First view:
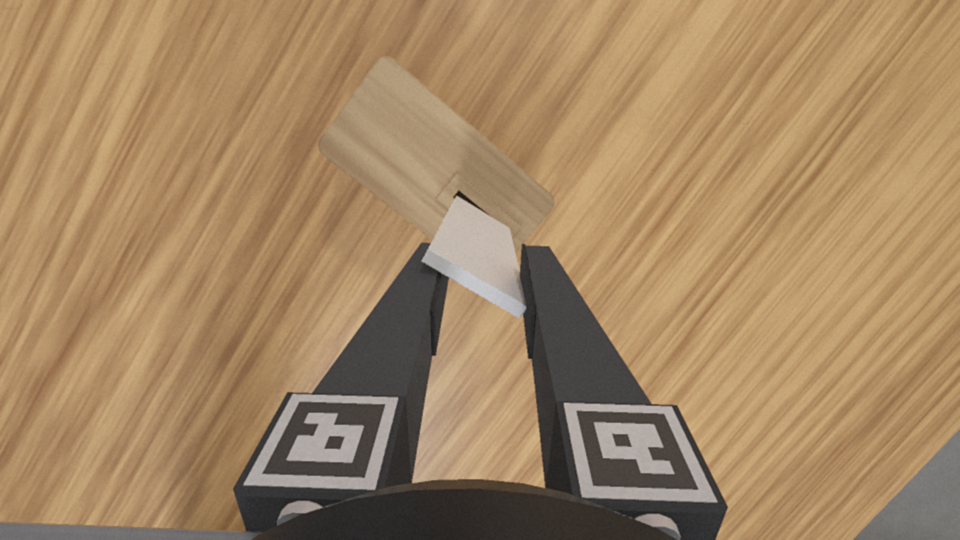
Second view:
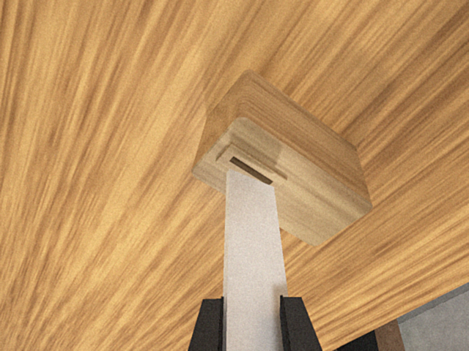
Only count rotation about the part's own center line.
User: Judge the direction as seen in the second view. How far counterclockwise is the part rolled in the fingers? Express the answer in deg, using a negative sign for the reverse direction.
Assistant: -30

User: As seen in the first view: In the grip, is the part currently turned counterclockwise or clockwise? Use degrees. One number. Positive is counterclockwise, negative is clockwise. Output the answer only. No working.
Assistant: -30

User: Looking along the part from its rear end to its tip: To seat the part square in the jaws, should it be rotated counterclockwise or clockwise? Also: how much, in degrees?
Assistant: 30° counterclockwise

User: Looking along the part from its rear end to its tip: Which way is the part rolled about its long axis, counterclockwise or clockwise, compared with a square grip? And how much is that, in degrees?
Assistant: 30° clockwise
